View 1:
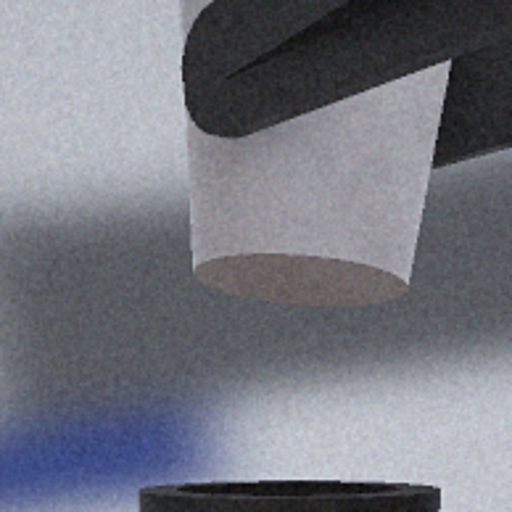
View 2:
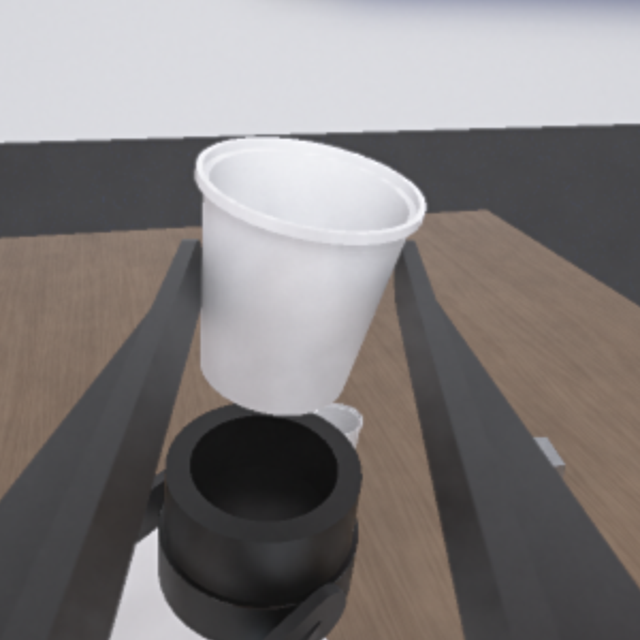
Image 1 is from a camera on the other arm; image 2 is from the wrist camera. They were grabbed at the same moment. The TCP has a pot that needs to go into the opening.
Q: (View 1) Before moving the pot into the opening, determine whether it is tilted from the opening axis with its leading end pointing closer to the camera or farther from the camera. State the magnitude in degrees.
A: 4 degrees closer

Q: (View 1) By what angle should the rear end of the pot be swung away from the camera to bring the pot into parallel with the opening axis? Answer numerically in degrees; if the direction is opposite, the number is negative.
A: -4

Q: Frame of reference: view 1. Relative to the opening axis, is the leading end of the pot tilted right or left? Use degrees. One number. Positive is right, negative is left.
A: -4

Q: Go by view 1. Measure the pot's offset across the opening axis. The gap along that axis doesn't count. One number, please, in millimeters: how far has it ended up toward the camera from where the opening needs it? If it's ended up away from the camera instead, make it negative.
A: +1.7 mm
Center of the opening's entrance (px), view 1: (289, 488)
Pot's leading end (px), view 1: (300, 282)
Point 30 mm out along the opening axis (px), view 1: (288, 279)
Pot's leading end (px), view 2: (273, 366)
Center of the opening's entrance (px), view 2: (264, 463)
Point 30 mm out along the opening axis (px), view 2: (274, 356)
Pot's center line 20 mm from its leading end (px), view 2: (290, 284)
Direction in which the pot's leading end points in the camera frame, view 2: [-0.19, 0.87, 0.46]
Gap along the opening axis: 29.2 mm
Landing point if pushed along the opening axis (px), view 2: (263, 471)
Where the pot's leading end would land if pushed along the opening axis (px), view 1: (300, 488)
